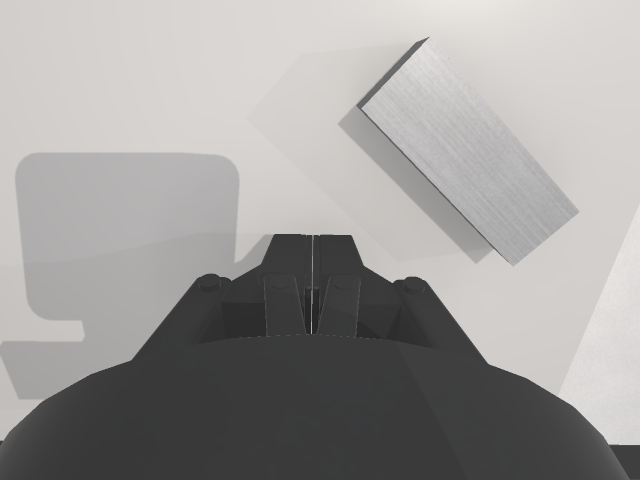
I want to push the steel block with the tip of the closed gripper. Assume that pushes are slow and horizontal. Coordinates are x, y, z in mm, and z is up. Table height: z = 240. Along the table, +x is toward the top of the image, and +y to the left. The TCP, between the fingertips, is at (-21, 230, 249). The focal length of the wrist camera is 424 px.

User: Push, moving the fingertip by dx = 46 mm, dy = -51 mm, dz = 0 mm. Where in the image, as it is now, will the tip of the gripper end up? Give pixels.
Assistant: (521, 89)

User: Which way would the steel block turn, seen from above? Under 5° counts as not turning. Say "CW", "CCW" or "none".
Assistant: CW
